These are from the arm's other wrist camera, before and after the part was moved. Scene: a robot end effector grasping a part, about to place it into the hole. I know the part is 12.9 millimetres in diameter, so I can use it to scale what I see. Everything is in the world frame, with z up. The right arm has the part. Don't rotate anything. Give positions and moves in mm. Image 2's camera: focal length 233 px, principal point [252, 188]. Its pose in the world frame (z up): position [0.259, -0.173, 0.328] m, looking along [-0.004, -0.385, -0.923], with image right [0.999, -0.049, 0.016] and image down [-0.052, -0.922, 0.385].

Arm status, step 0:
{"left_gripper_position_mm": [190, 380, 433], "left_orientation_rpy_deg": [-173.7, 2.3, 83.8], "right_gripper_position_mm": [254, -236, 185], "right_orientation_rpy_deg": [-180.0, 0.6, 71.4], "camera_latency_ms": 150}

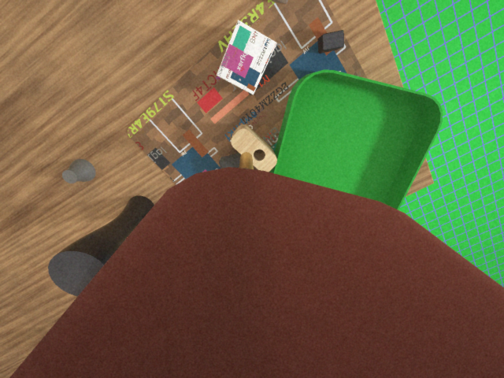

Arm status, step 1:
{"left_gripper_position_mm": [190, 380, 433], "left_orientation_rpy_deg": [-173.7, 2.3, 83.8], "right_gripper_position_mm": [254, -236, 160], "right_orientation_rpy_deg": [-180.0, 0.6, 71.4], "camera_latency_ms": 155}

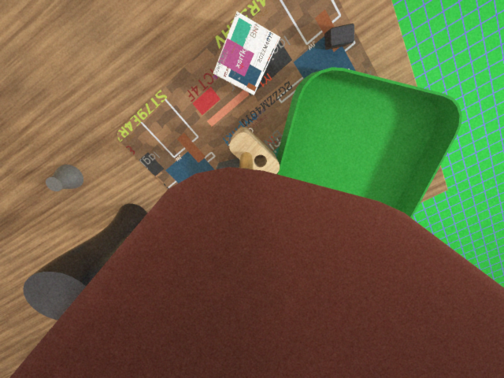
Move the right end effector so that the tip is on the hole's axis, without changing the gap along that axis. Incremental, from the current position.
[15, -4, 0]
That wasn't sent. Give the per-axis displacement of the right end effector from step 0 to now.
[0, 0, -25]
